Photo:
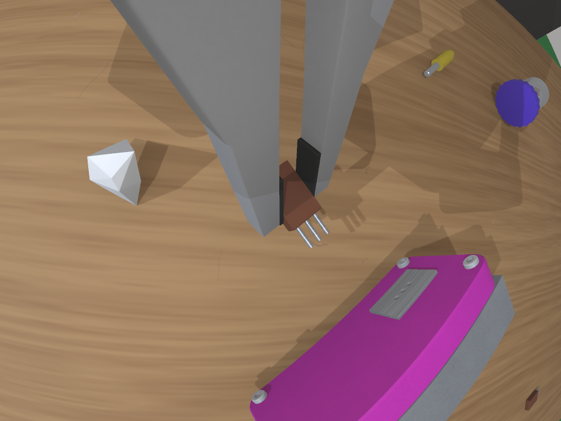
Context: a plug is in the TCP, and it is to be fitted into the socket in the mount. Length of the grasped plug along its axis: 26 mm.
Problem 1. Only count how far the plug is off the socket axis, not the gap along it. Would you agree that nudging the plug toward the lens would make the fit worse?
Yes
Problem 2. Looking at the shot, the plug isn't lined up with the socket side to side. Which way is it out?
Left
